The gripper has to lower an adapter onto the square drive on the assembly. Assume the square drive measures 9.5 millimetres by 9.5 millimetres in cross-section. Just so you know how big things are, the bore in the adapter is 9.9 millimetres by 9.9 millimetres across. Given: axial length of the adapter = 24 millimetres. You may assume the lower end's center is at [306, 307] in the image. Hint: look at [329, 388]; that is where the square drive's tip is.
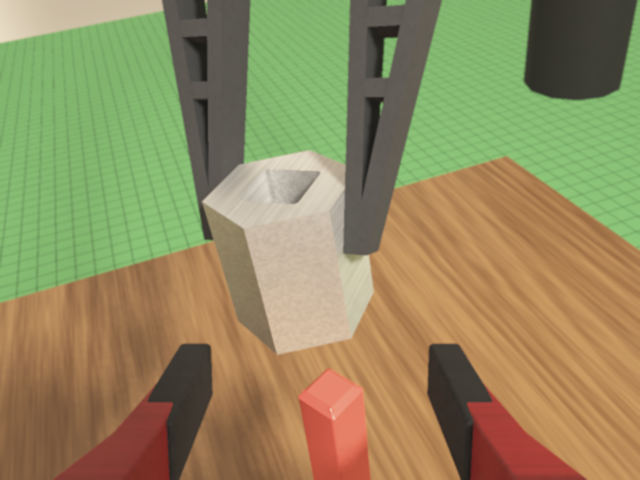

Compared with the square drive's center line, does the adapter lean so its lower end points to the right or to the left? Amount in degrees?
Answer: right, 3°
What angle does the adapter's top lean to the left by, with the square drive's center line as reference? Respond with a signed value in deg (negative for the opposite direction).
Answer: 3
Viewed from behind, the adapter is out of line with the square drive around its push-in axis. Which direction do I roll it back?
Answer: Clockwise
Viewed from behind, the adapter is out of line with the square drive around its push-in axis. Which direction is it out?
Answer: Counterclockwise
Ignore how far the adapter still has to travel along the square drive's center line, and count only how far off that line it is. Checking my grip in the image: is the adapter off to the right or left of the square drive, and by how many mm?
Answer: Left, 2.1 mm
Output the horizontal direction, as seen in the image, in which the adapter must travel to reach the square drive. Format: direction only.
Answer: right
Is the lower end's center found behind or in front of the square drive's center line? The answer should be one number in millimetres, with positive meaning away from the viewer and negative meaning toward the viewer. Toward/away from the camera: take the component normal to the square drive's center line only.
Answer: -1.8
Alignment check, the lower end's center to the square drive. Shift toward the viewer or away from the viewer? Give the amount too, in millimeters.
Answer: away, 1.8 mm
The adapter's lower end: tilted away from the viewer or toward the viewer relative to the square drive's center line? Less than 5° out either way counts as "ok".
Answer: ok
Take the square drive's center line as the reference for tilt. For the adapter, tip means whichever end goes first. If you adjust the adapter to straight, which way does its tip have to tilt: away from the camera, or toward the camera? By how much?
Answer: Away from the camera, 3 degrees
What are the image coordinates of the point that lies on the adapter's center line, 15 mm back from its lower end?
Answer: [290, 234]
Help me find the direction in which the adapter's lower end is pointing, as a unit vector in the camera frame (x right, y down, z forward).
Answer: [0.15, 0.83, 0.54]
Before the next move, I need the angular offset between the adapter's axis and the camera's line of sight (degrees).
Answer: 51°
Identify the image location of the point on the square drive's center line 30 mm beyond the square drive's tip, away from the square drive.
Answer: [313, 270]
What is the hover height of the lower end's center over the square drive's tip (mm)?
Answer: 23.6 mm
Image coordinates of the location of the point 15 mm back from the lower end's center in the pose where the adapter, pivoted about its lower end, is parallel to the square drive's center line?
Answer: [295, 237]
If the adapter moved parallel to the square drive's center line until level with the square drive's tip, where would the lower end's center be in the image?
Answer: [320, 397]
